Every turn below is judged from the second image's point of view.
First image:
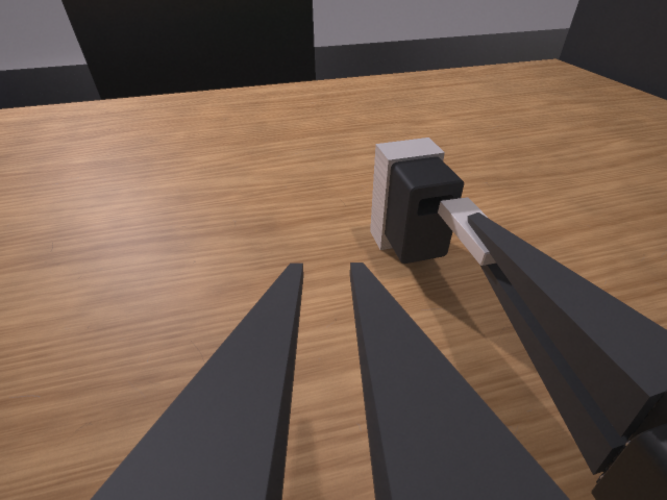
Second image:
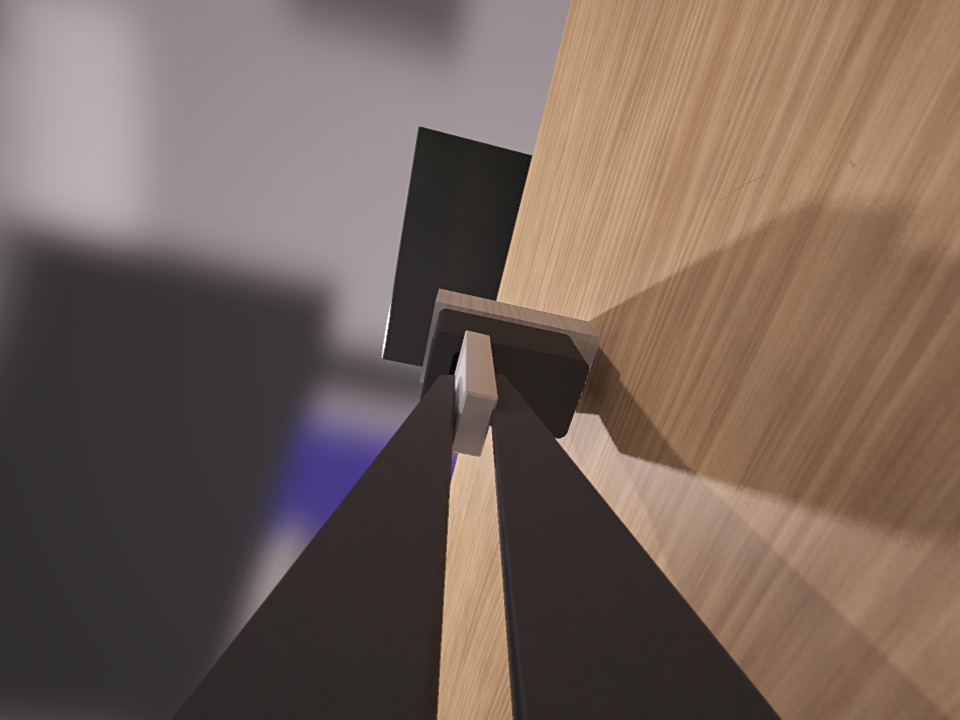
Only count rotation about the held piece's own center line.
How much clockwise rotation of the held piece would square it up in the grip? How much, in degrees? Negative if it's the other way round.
-14
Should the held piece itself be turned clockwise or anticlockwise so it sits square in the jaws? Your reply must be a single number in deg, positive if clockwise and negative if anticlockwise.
-14
